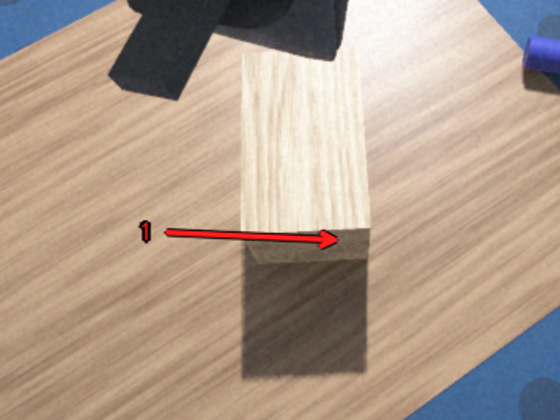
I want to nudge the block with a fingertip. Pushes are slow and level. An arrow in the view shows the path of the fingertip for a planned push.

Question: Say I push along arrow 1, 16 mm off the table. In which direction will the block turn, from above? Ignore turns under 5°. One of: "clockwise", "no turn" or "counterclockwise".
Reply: counterclockwise
